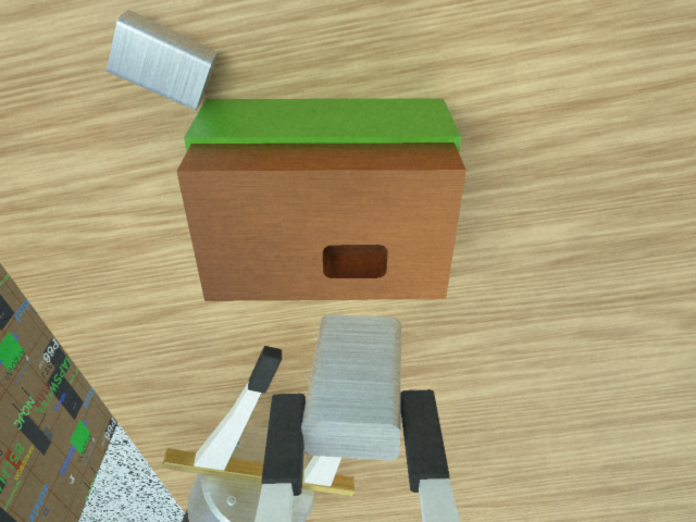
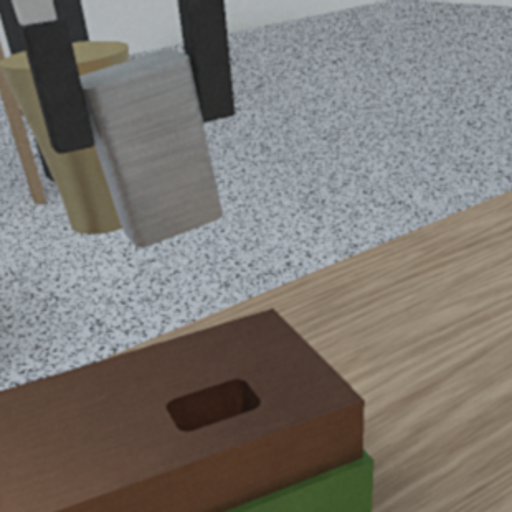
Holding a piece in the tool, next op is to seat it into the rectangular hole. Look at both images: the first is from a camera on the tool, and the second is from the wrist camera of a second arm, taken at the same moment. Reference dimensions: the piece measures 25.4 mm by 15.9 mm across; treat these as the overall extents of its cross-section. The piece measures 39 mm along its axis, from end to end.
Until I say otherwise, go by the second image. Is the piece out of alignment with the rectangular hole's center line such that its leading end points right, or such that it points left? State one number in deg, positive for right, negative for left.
6

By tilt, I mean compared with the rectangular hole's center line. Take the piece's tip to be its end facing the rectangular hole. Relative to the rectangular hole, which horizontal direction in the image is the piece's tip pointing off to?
Right
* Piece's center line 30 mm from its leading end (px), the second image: (141, 108)

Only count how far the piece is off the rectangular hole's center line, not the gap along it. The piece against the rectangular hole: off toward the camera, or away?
away
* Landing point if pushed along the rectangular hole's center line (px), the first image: (356, 238)

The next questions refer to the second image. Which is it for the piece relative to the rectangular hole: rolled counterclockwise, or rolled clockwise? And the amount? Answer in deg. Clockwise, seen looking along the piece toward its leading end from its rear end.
Counterclockwise, 2°

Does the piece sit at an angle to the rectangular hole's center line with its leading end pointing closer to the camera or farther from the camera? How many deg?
Farther, 2°

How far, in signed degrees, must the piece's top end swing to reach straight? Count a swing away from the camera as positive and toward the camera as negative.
+2°
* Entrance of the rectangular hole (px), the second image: (213, 404)
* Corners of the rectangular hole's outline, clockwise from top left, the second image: (162, 402), (242, 376), (265, 405), (180, 435)
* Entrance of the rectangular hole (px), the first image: (355, 262)
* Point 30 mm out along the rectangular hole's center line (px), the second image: (200, 320)

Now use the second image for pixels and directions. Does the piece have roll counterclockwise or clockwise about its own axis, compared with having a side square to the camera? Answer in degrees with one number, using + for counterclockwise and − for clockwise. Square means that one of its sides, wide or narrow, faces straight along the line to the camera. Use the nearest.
14
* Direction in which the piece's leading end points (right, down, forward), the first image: [0.09, -0.60, 0.80]
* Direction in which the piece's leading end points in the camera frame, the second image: [0.18, 0.75, 0.64]
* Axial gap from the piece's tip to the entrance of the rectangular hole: 5.42 cm
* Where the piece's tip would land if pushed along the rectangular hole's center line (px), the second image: (200, 383)
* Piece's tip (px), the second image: (173, 223)
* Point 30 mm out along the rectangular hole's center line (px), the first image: (357, 310)
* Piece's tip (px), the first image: (360, 334)
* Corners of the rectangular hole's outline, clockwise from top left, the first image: (322, 245), (388, 244), (386, 278), (323, 278)
